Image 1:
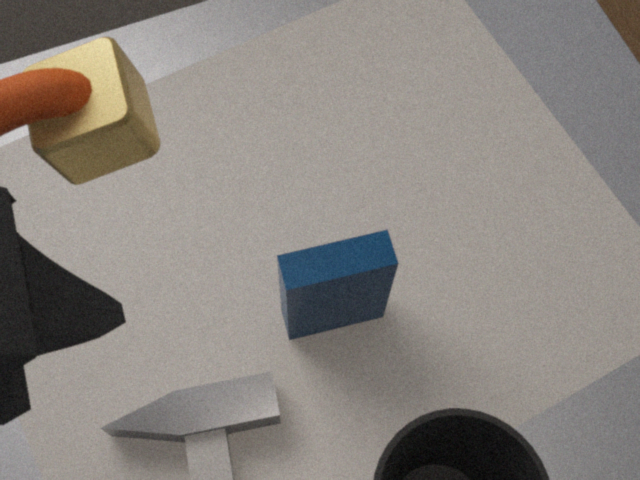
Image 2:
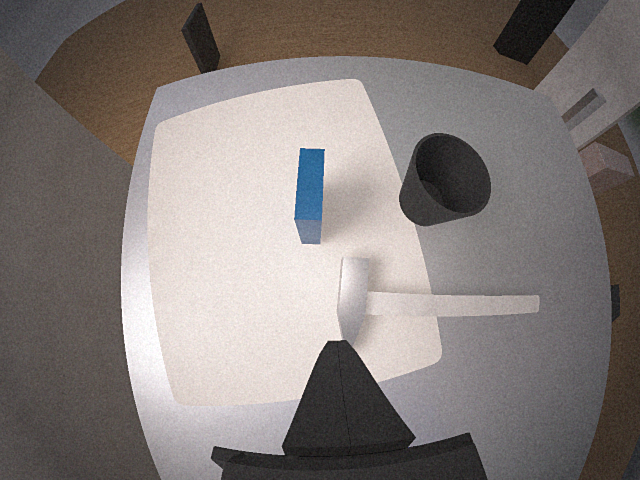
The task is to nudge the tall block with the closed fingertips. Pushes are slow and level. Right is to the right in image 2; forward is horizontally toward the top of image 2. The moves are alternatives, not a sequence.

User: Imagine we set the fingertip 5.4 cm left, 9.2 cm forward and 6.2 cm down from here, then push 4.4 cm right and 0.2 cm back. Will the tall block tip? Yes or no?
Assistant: Yes

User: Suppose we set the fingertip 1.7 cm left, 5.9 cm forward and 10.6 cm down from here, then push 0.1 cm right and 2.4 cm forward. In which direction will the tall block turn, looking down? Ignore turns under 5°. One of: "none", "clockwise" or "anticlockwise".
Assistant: none

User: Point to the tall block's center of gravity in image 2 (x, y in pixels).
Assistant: (311, 202)

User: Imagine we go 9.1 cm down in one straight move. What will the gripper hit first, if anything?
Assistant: Nothing

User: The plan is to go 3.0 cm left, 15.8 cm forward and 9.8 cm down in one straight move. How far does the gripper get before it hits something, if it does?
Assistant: About 9.1 cm

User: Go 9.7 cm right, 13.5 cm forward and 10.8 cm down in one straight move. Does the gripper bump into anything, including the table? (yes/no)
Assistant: yes

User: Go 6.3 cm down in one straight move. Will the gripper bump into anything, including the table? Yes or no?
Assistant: No
